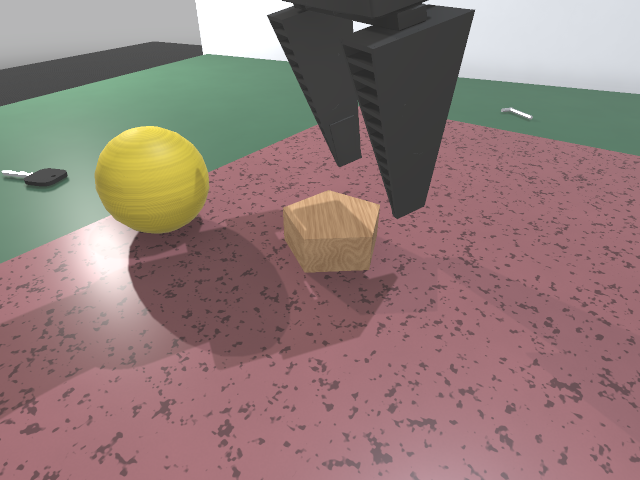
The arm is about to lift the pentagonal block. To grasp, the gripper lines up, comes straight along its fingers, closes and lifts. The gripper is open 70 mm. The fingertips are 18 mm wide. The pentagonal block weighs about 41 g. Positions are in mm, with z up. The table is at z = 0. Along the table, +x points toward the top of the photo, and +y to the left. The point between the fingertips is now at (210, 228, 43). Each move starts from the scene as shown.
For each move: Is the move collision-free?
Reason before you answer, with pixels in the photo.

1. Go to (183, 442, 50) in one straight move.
Path of the gripper's tip: (375, 183) to (2, 190)
Height above the table: 43 mm to 50 mm
After 90 mm, a finger hits the ball at (202, 161).
Answer: No

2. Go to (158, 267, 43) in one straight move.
Path of the gripper's tip: (375, 183) to (313, 226)
Height above the table: 43 mm to 43 mm
Nothing is in the way.
Answer: Yes

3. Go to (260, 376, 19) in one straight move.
Path of the gripper's tip: (375, 183) to (173, 182)
Height above the table: 43 mm to 19 mm
After 125 mm, a finger hits the ball at (192, 190).
Answer: No

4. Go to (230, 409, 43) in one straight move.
Path of the gripper's tip: (375, 183) to (102, 168)
Height above the table: 43 mm to 43 mm
After 98 mm, a finger hits the ball at (197, 152).
Answer: No
